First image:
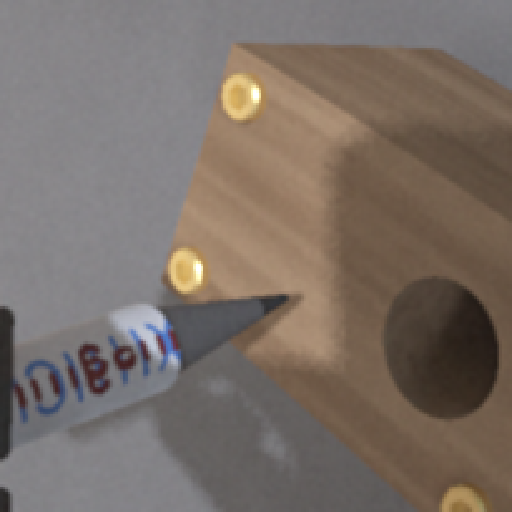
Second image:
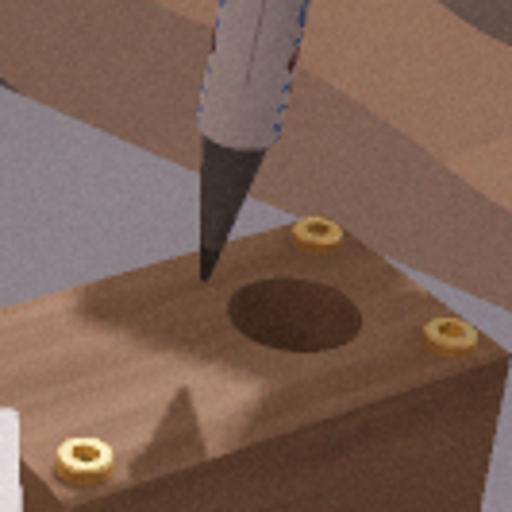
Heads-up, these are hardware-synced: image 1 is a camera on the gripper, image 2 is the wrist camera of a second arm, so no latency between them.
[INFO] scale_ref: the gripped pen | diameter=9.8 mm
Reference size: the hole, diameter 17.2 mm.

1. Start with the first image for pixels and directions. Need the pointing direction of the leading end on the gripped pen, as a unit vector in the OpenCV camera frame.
[0.81, -0.29, 0.51]

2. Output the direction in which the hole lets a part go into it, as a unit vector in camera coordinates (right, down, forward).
[0.82, -0.19, 0.54]

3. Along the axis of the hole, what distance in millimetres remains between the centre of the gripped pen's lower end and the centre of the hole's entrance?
10.8 mm

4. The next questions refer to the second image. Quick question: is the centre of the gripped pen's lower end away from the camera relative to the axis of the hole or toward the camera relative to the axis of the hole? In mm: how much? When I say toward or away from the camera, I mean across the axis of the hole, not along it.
Toward, 11.4 mm

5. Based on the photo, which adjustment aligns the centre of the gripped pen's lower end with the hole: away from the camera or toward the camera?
Away

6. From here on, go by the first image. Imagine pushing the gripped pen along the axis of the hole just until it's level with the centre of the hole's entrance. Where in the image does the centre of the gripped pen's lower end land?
(342, 285)

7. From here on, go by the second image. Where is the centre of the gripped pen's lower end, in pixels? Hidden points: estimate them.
(204, 279)

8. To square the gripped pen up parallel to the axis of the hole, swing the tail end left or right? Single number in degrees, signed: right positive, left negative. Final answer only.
-6

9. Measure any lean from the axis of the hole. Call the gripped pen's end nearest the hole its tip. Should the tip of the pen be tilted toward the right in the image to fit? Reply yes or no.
yes

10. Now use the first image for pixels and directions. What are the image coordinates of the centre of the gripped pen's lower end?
(285, 297)

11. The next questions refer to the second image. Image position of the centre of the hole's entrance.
(294, 314)

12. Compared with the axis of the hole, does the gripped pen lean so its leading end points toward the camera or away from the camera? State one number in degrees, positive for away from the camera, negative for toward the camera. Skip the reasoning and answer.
3

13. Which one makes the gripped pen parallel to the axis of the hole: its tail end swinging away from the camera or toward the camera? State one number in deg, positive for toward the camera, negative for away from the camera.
-3

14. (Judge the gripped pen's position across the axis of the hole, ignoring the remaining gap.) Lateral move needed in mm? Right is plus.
11.5 mm

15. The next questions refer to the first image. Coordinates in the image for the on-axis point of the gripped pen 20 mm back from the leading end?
(162, 342)

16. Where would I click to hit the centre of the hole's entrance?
(439, 348)

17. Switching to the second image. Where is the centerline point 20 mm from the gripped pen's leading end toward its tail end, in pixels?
(234, 140)

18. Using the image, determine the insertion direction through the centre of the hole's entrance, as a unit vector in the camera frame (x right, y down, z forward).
[-0.03, 0.83, 0.55]

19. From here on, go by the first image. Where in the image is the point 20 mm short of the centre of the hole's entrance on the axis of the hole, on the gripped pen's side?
(332, 380)

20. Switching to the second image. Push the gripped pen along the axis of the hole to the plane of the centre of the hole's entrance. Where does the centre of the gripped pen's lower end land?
(197, 353)

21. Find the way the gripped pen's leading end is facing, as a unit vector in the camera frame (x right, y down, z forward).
[-0.11, 0.79, 0.60]

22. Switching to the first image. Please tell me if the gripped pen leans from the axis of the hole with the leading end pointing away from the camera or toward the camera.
Toward

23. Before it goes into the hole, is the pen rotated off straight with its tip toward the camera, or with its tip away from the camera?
It's rotated with its tip toward the camera.
